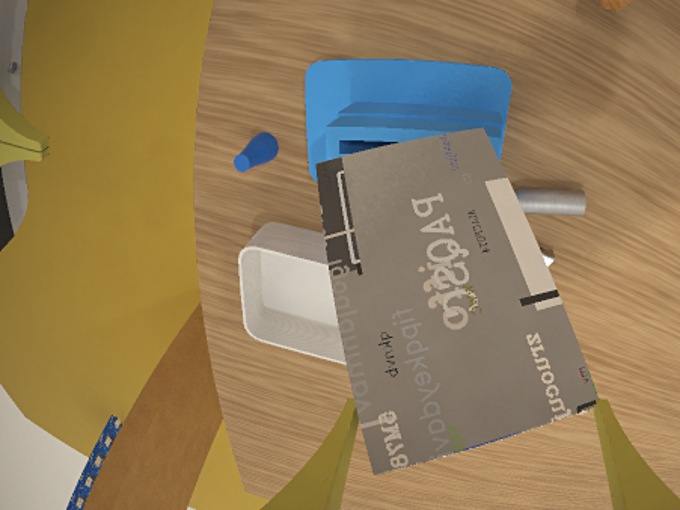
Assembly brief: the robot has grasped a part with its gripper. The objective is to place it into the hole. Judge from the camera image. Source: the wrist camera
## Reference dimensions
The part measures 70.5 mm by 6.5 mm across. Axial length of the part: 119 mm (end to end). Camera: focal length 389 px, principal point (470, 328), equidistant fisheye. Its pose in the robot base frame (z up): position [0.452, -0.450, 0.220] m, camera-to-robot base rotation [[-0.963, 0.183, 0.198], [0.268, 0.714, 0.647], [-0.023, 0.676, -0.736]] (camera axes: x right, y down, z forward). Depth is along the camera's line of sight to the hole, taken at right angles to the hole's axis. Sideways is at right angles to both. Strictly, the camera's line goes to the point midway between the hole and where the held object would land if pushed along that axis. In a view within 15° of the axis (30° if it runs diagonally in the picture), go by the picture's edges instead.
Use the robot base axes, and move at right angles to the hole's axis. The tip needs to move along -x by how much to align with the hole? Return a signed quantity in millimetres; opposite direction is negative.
-3.4
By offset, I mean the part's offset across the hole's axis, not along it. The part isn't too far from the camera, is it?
No, it isn't.
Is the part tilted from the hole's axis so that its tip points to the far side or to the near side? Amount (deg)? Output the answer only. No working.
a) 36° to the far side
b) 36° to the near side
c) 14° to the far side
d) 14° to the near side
d
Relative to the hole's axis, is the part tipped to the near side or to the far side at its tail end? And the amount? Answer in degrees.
14° to the far side
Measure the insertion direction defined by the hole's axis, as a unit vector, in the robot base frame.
[0.00, 0.00, -1.00]
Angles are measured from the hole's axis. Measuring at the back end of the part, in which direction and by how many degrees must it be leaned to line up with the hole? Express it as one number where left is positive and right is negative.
+31°
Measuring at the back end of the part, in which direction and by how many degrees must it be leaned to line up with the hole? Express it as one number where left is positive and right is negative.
+31°
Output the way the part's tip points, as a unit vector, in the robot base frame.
[0.17, -0.53, -0.83]
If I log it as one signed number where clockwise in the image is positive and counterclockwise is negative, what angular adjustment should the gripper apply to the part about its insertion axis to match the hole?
7°
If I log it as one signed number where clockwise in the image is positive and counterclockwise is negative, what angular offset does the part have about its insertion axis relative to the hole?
-7°
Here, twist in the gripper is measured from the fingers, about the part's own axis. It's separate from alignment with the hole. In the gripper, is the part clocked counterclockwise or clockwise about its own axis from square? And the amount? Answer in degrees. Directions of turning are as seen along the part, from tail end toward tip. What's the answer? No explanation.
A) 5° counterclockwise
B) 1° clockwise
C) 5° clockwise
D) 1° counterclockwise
C
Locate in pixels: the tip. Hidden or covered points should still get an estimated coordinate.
(400, 147)
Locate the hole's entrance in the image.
(409, 149)
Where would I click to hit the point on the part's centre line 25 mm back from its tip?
(413, 190)
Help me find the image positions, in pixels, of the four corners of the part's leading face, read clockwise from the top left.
(316, 163), (482, 127), (481, 137), (319, 172)
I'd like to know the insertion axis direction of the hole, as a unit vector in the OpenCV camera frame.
[0.02, -0.68, 0.74]
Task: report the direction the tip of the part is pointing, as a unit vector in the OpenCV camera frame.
[-0.29, -0.91, 0.30]
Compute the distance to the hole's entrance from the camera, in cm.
19.4 cm
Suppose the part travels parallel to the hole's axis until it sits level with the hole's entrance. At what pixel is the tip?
(410, 132)
